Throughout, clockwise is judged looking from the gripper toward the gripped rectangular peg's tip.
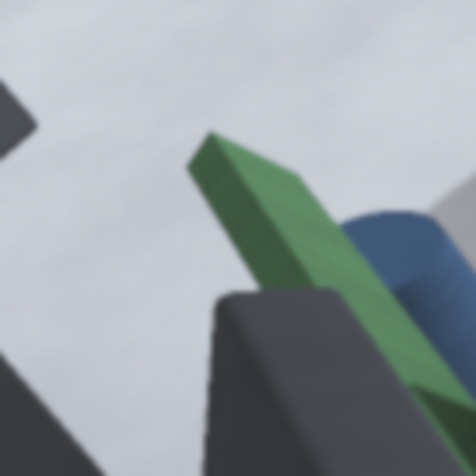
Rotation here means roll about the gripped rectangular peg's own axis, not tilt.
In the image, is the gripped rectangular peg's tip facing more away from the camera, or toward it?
away
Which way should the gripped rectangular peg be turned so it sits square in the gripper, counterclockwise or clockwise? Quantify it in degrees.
30.3° counterclockwise
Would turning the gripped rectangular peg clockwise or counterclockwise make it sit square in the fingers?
counterclockwise
